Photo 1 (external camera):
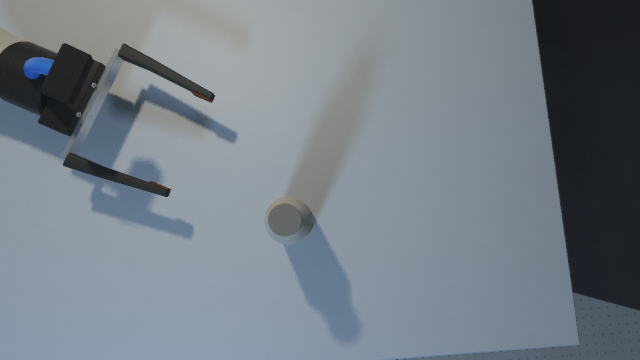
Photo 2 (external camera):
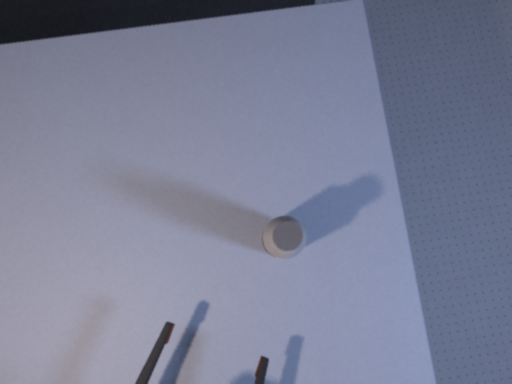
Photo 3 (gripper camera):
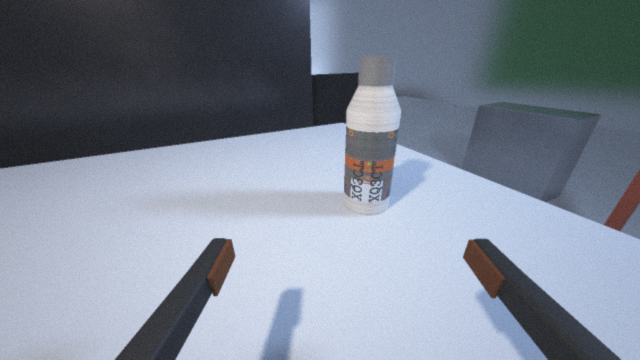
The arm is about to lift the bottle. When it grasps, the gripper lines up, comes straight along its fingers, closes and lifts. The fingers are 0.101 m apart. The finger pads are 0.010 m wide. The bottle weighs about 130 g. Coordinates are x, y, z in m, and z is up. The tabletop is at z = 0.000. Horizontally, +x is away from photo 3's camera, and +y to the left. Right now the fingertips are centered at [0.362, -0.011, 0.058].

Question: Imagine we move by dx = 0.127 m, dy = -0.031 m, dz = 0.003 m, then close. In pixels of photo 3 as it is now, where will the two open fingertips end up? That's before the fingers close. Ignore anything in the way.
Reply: [311, 147] and [423, 146]

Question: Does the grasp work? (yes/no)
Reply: yes

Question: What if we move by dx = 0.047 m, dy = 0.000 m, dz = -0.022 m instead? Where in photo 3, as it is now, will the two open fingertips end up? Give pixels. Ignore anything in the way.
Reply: [262, 223] and [417, 223]

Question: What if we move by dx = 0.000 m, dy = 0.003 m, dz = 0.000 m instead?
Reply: [226, 247] and [457, 248]
